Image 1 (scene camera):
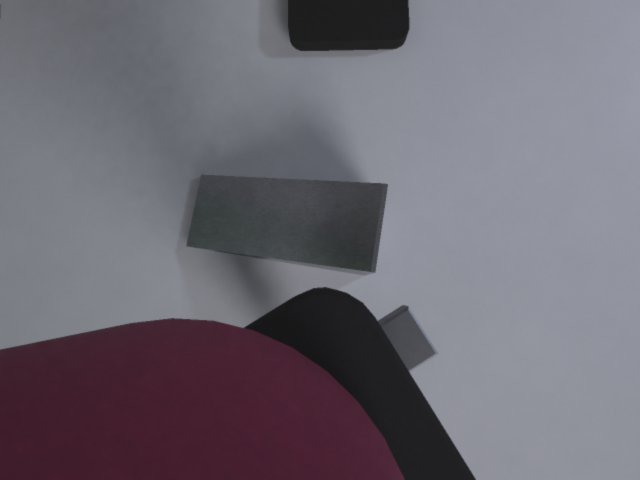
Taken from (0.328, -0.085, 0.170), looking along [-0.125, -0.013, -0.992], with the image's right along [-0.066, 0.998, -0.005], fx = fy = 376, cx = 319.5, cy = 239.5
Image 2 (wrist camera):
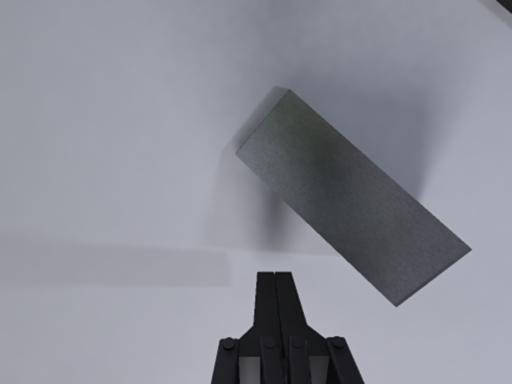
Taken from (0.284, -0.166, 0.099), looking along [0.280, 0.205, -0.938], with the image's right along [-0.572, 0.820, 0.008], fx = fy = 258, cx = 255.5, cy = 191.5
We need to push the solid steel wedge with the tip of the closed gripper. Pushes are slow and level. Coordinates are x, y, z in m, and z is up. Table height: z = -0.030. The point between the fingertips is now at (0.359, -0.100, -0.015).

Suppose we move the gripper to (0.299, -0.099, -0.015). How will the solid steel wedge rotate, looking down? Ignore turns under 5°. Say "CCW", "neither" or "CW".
CW

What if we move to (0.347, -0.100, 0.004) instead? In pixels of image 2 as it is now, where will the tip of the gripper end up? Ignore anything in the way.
(292, 302)

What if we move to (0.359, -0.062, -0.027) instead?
(322, 304)

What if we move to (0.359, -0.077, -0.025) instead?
(304, 295)

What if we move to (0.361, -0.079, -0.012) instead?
(302, 312)

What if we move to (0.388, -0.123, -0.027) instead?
(214, 290)
